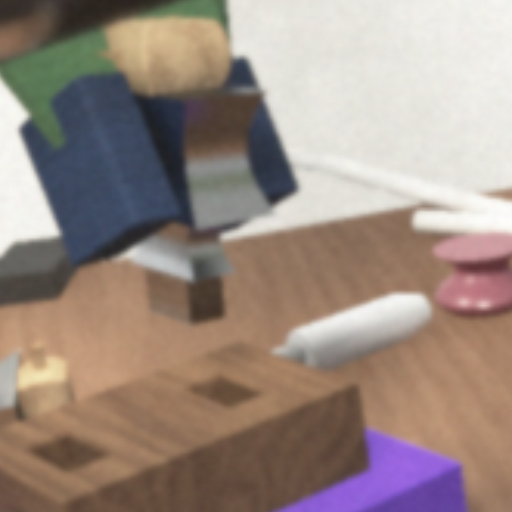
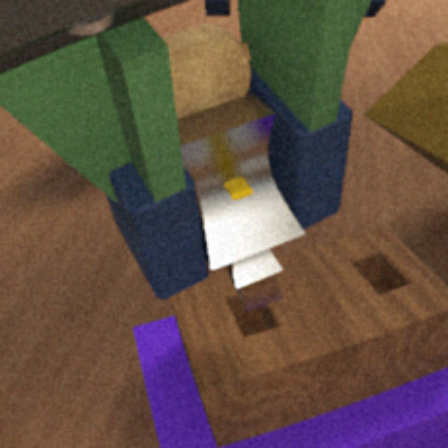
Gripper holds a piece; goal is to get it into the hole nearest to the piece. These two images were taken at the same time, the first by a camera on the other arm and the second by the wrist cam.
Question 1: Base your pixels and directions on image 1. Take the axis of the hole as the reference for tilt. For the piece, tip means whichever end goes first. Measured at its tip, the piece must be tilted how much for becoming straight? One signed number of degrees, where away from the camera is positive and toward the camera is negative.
+2°
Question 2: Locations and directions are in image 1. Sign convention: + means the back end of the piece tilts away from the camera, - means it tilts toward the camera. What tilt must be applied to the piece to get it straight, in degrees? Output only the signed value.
-2
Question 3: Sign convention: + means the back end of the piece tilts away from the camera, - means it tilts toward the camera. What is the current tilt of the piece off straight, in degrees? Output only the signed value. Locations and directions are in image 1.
+2
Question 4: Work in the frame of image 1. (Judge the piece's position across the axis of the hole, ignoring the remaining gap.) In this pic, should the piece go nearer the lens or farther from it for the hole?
Nearer
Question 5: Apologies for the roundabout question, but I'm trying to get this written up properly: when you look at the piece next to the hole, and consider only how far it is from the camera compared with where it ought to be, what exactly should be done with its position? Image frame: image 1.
Move it closer to the camera
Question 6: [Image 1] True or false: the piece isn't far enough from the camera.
False
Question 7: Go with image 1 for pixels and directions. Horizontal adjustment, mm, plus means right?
4.1 mm
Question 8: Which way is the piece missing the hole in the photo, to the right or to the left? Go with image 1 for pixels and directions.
It's missing it to the left.
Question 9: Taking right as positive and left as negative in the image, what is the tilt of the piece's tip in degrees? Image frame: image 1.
-6°
